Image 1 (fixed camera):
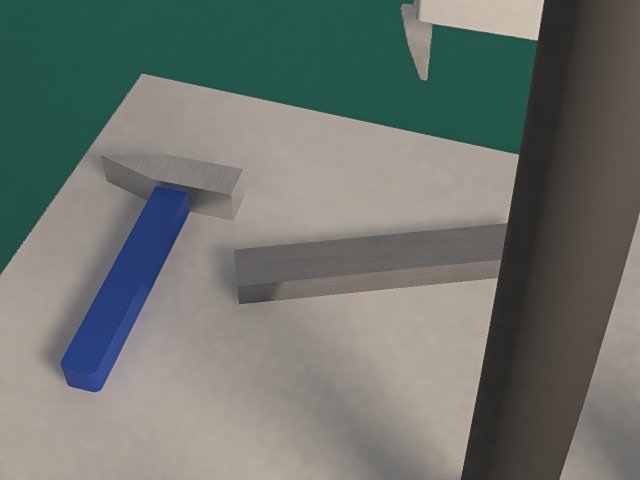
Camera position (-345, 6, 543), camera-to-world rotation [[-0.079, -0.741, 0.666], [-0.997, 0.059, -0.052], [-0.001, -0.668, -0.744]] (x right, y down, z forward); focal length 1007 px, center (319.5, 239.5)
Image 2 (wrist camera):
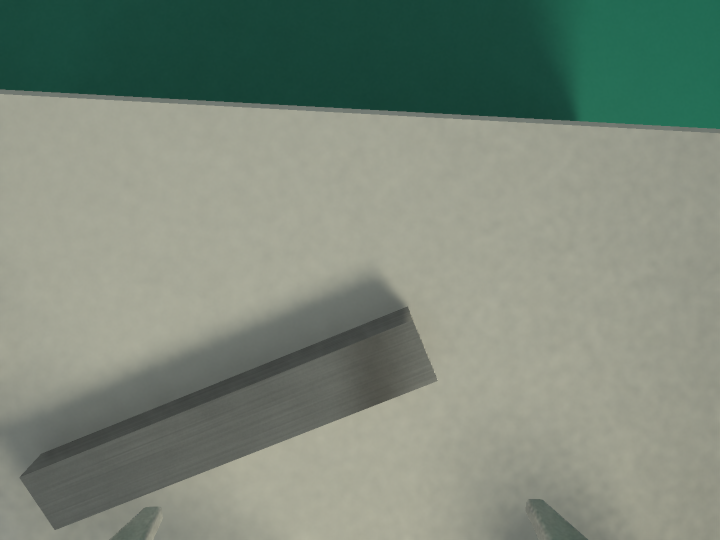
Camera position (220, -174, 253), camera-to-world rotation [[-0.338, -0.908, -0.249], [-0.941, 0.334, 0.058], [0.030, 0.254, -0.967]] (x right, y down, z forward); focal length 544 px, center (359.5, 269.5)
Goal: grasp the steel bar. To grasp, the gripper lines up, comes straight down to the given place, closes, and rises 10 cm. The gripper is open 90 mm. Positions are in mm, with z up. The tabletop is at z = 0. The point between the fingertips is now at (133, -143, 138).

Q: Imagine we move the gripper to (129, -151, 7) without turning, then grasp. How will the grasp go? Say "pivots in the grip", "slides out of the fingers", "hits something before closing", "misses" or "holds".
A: slides out of the fingers
